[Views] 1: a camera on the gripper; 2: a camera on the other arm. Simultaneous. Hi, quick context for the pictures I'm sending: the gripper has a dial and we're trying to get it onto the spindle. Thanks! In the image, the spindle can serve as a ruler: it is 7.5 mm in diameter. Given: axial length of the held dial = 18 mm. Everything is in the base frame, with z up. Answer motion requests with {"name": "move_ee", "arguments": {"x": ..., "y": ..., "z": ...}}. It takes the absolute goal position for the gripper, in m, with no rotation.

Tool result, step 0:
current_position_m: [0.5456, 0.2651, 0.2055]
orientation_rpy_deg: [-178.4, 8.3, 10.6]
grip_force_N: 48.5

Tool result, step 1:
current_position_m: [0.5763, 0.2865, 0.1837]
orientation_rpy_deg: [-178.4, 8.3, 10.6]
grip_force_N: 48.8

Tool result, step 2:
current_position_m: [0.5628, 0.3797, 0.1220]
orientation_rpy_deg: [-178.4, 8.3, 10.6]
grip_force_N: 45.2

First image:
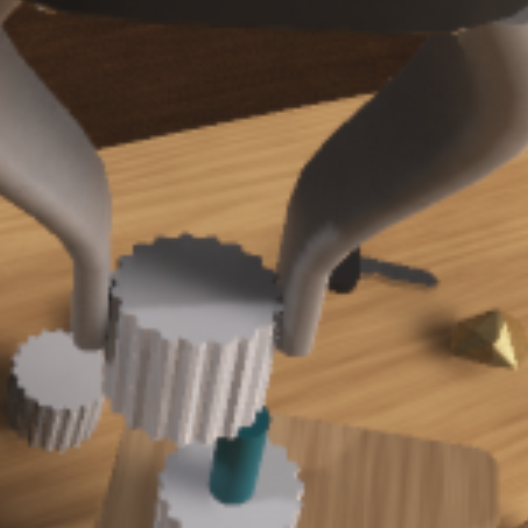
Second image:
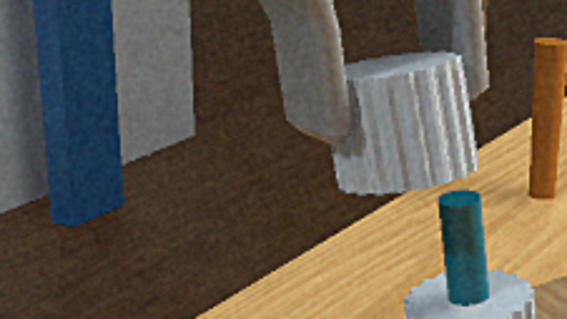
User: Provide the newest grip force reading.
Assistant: 45.2 N
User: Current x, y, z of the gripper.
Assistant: [0.5628, 0.3797, 0.1220]
